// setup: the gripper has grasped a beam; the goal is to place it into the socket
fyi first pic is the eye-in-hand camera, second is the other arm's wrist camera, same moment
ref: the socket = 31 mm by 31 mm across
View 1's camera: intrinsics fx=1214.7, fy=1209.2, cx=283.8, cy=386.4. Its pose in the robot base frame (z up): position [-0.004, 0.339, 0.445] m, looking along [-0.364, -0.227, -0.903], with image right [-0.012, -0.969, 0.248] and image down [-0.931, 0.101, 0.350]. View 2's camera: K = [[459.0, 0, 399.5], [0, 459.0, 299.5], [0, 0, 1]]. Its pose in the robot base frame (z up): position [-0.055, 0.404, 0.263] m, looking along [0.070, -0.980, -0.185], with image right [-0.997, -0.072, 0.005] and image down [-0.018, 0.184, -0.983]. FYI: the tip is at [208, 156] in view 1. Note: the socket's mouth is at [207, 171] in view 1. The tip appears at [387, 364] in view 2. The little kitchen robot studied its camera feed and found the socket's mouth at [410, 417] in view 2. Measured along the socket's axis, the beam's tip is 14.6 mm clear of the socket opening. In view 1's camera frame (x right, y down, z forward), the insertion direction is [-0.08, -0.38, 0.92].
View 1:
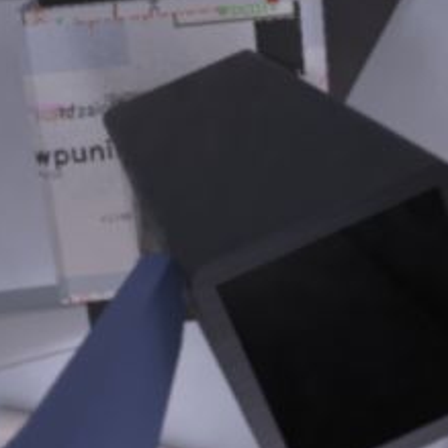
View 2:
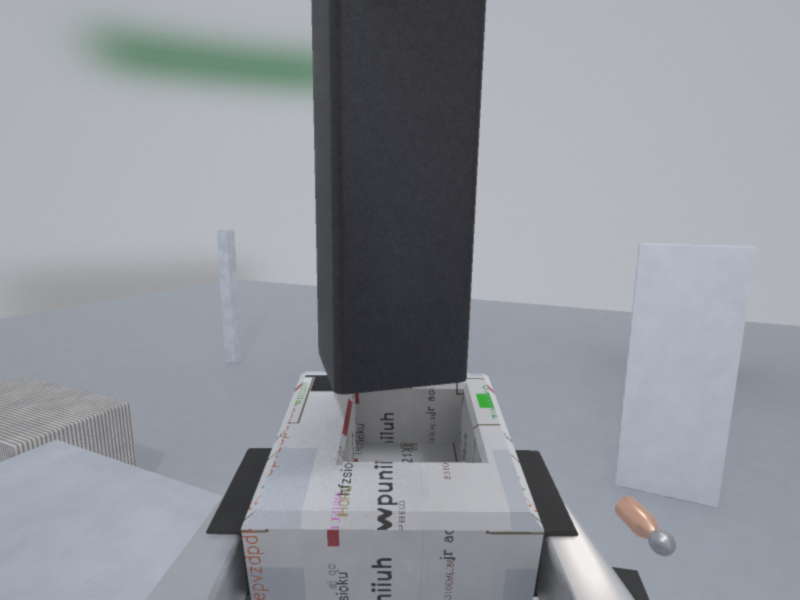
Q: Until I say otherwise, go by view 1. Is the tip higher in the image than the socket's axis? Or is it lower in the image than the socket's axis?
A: higher
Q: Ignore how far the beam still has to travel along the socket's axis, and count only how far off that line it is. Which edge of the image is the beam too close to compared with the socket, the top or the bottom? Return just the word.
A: top
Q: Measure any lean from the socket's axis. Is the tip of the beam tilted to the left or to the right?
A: The tip is tilted to the left.
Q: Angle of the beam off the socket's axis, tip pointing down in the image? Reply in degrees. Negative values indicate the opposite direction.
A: 0.5
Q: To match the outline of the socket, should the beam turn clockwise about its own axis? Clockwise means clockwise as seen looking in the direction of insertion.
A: yes
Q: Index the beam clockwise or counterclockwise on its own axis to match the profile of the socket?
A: clockwise
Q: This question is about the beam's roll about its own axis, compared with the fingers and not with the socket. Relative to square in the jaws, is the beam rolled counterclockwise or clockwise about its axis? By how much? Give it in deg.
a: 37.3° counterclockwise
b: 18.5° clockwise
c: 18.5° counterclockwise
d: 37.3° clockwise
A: c
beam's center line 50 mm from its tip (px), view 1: [267, 223]
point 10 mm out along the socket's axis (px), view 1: [208, 183]
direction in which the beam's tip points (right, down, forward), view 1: [-0.22, -0.37, 0.90]
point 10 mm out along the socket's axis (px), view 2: [411, 382]
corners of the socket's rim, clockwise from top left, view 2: [354, 384], [463, 385], [482, 459], [342, 457]
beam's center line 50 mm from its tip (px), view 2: [389, 148]
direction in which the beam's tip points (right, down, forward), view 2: [-0.02, 0.98, 0.21]
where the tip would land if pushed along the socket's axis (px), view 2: [386, 415]
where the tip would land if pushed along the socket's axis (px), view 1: [207, 140]
